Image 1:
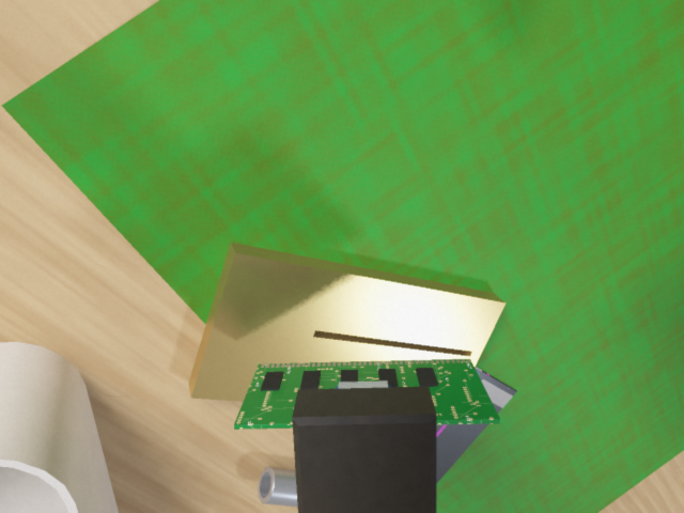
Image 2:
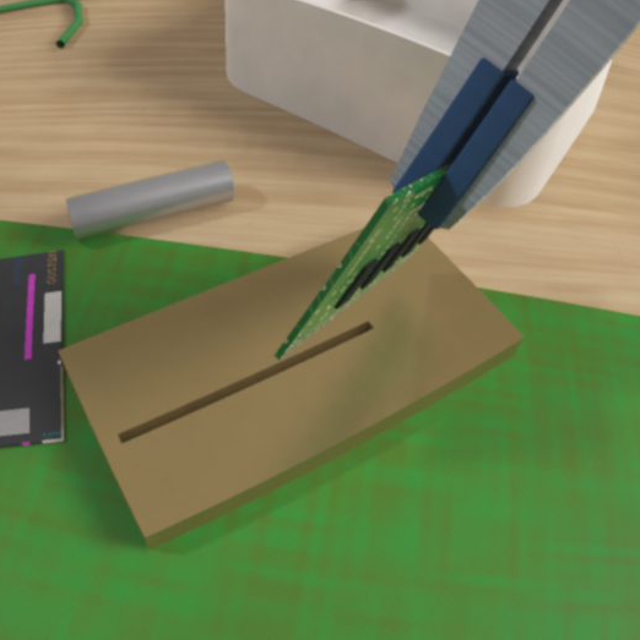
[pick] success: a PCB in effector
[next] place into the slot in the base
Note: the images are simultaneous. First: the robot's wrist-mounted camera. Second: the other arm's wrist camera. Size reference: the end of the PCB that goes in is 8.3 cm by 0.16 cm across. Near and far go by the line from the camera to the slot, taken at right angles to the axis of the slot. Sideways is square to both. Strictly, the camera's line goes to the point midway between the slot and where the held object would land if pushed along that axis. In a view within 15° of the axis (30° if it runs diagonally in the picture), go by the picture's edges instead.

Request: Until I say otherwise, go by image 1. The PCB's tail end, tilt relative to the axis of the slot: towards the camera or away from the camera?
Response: Towards

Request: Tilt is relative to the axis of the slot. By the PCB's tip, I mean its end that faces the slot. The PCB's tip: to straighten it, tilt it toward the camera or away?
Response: Toward, by 22°.

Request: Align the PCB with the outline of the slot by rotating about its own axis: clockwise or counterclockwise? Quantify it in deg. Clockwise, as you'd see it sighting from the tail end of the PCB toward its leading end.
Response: Clockwise, 21 deg

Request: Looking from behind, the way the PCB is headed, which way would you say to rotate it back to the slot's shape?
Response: Clockwise.

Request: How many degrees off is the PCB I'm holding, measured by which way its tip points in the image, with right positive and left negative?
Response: 11°

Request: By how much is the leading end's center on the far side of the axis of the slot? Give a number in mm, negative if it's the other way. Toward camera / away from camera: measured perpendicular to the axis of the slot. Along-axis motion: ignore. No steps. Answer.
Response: -25.0

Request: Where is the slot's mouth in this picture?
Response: [398, 344]

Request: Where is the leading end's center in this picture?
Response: [363, 362]

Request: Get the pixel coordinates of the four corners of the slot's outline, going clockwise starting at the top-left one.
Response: [316, 330], [472, 351], [469, 356], [313, 337]

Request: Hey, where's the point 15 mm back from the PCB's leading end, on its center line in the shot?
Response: [364, 379]

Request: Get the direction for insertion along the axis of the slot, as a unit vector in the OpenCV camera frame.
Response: [-0.33, -0.42, 0.84]

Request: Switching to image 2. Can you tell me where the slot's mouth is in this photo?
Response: [253, 379]

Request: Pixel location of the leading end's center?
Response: [356, 296]

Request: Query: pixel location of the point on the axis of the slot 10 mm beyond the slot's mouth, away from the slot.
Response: [254, 359]

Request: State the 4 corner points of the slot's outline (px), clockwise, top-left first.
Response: [118, 433], [367, 321], [373, 328], [123, 443]

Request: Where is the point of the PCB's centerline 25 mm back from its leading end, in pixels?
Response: [406, 230]

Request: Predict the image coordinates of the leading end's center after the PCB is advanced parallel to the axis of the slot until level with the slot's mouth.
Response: [344, 348]

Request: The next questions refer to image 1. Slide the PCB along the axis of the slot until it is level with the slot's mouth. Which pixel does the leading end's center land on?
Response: [343, 330]

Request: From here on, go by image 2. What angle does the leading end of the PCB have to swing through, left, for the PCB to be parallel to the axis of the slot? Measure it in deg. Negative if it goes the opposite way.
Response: -22

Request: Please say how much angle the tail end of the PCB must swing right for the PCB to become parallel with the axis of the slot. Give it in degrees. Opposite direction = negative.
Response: -22
